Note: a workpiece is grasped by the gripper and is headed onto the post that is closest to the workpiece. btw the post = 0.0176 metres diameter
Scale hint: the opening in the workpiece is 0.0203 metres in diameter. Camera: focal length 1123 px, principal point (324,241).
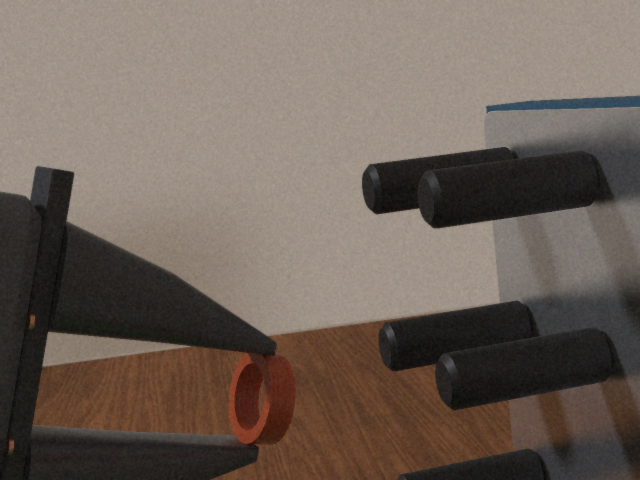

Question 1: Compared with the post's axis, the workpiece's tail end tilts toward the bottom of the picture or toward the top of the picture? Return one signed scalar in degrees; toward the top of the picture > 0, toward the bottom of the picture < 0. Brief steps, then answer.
Leading end at (273,398)
10 mm back along its center line: (244,396)
If it were straight, that would be at (242,404)
The difference has a component of 7.3 px toward the top of the picture
At about 3.3 px/mm, that's 7.3 / 3.3 = 2.2 mm
Its tail end leans asin(2.2 / 10) = 13° that way, so its leading end points toward the bottom of the picture
Answer: 13
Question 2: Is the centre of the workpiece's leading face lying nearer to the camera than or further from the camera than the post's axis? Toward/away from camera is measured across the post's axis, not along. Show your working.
Leading end at (273,398), post at (443,382)
Gap along the axis ≈ 48.9 mm
Pushed straight on, it lands at (421,371)
Its miss has a component of 19.3 px further from the camera
Scale that way ≈ 1.04 px/mm
Offset = 19.3 / 1.04 = 18.6 mm
Answer: Further
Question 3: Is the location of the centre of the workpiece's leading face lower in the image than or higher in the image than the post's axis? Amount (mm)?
Higher, 4.6 mm
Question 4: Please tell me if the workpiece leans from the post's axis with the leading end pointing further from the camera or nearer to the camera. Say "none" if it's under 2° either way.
Further
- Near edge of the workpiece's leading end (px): (295,397)
